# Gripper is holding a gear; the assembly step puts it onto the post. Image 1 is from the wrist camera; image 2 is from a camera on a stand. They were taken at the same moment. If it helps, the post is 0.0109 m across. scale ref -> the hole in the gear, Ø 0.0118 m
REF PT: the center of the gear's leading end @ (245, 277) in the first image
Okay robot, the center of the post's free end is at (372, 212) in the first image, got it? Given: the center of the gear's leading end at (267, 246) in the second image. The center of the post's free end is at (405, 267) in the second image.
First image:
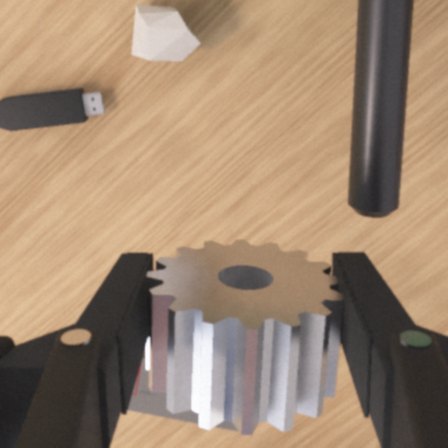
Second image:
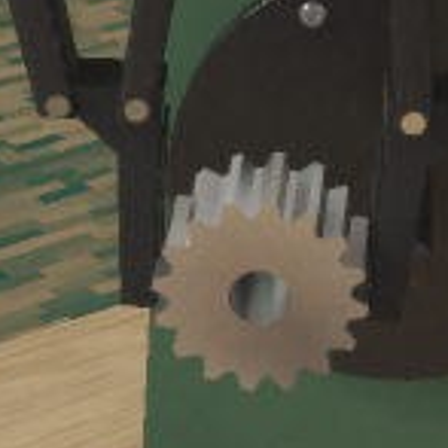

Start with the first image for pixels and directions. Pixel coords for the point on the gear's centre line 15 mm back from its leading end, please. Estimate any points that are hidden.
(242, 340)
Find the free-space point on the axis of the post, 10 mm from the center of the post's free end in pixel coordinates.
(369, 255)
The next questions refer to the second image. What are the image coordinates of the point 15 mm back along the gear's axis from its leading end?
(261, 281)
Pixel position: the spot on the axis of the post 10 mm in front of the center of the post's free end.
(405, 289)
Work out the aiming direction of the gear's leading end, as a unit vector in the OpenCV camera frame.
[0.21, -0.50, 0.84]
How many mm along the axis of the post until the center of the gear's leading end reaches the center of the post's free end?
12 mm
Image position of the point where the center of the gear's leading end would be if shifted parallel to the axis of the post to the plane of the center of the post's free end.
(270, 220)
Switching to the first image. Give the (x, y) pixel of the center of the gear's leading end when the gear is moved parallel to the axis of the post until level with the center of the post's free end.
(246, 224)
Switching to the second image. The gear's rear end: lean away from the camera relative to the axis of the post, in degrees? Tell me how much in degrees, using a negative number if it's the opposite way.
1.0
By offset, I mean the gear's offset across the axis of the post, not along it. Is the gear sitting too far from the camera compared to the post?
No
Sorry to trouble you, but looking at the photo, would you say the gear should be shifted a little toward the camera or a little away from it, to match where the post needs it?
away
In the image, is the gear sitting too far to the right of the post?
No
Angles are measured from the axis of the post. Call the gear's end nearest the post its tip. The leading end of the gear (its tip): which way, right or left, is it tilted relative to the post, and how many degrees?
Right, 2.0°
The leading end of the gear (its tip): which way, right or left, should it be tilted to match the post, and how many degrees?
Left, 2.0°
